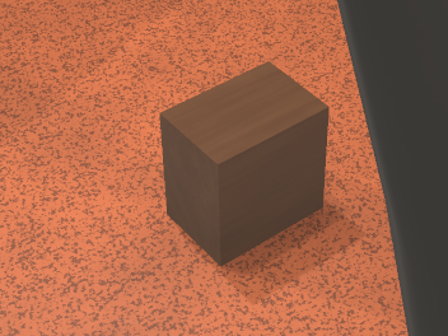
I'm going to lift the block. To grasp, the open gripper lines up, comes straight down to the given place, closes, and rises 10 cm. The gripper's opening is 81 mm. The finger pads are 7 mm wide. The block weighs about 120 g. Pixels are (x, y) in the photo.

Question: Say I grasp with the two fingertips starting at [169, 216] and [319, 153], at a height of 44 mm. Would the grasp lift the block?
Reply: No
